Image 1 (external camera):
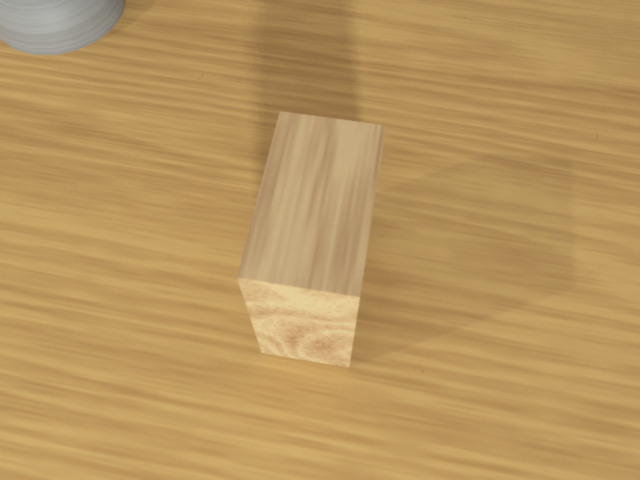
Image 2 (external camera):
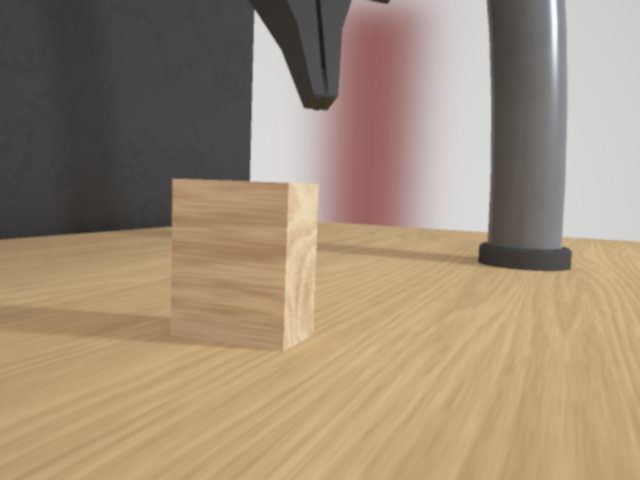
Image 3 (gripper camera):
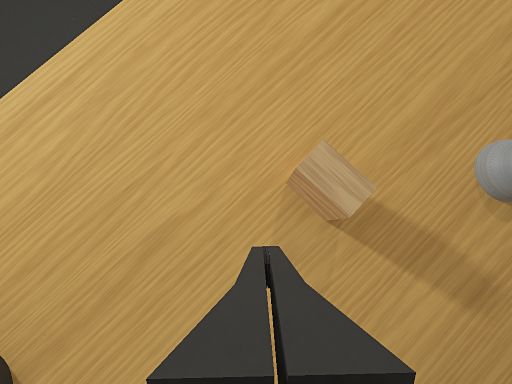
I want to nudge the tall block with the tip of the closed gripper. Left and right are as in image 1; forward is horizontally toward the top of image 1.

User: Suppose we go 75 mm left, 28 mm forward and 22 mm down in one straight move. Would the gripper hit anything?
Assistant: No.
